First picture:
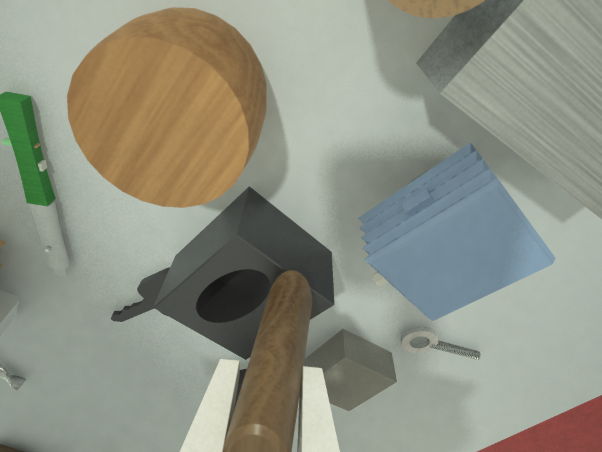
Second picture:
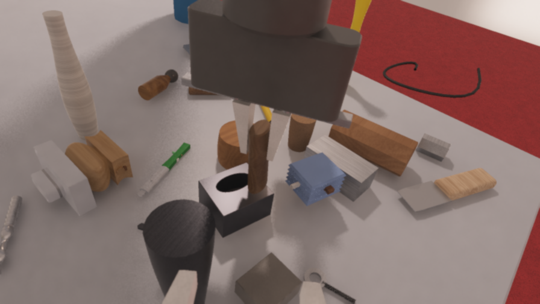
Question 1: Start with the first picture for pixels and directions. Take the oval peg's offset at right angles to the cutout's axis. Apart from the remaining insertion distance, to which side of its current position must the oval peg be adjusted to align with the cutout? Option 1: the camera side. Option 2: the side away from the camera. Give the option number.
2

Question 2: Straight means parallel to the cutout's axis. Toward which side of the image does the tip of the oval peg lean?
Right

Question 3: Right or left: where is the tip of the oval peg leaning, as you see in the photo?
right

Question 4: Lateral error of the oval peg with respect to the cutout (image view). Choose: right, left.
Right

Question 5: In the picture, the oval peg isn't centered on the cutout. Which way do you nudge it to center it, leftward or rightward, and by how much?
Leftward, 18.3 mm

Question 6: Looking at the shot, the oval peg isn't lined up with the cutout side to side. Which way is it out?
Right

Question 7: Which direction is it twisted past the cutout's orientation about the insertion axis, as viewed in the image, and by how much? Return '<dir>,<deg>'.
counterclockwise,39

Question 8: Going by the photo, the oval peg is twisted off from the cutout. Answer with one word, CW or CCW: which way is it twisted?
CCW

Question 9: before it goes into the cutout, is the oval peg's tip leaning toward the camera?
no

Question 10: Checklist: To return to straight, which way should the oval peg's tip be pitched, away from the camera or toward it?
The tip should be pitched 8° toward the camera.
